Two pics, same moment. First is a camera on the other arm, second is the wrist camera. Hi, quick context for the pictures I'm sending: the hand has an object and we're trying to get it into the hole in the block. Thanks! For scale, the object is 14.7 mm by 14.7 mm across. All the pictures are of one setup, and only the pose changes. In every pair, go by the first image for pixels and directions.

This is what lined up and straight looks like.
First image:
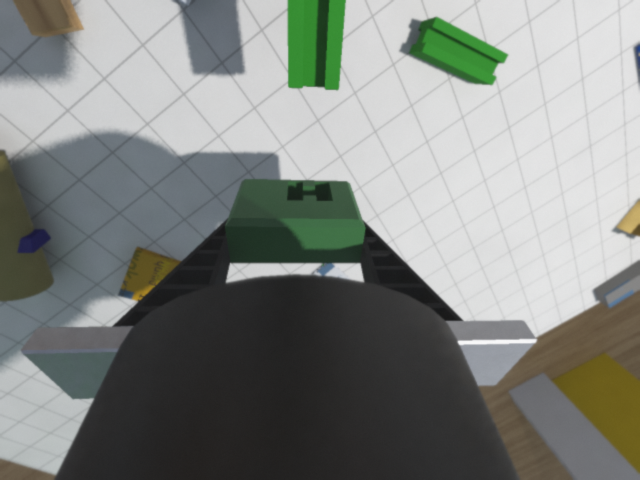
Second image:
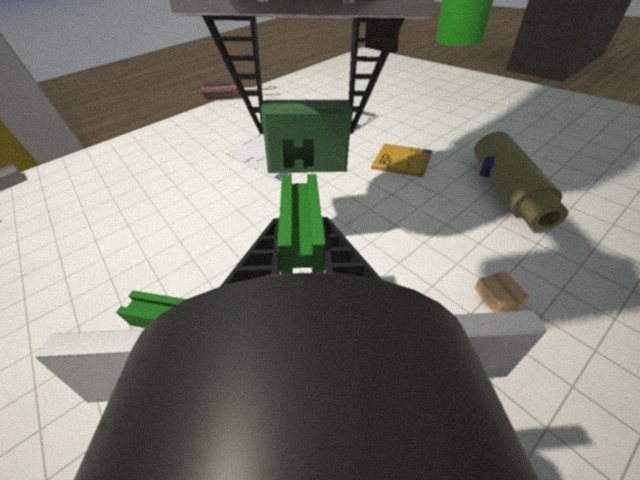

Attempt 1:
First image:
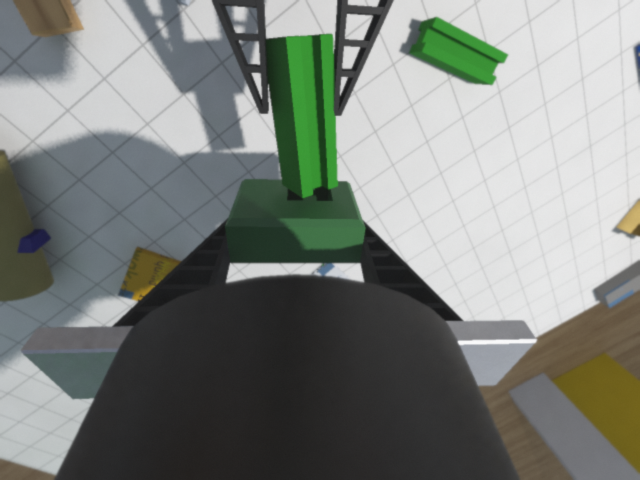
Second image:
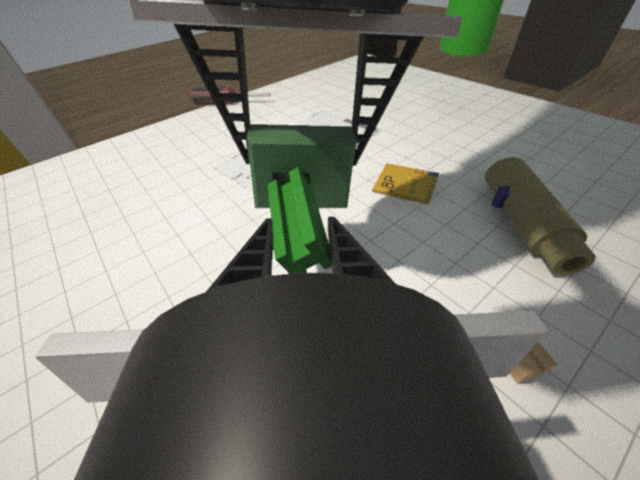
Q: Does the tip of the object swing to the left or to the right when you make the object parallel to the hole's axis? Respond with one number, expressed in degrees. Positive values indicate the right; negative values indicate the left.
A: -6
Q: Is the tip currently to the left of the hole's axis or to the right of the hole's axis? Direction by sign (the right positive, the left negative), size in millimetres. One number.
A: 0.1
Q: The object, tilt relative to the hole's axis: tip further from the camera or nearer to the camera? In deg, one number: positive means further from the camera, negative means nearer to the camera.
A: -1
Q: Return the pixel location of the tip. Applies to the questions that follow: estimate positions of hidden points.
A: (309, 186)

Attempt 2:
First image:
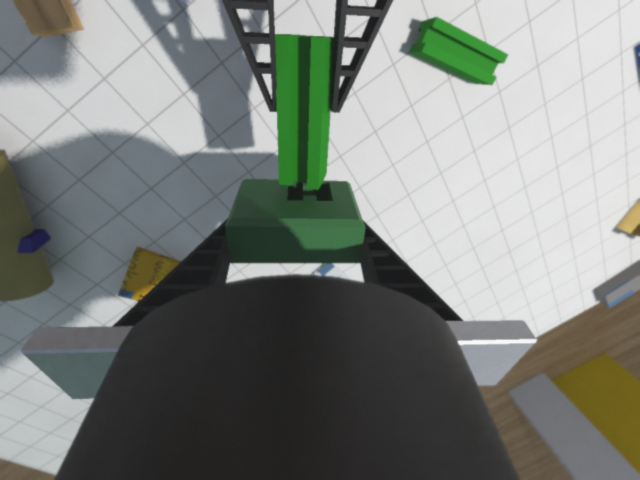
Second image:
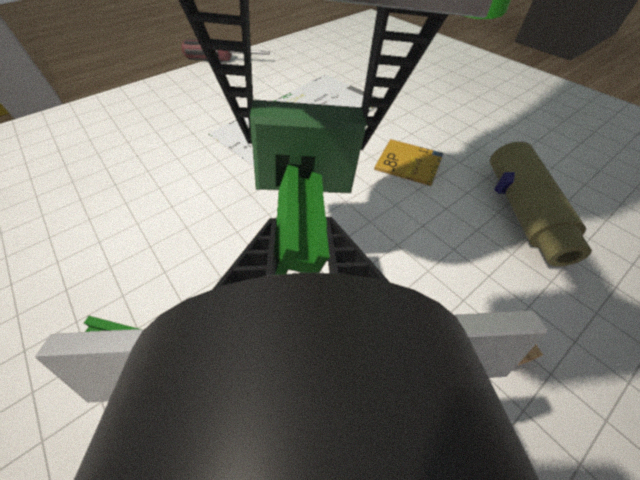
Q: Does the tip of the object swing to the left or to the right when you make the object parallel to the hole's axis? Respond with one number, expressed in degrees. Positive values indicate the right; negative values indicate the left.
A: 0
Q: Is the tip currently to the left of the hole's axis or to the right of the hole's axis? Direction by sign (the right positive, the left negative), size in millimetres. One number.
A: -2.2
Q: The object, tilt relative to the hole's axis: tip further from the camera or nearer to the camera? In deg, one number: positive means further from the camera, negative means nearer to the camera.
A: 0
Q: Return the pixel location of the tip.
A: (303, 179)
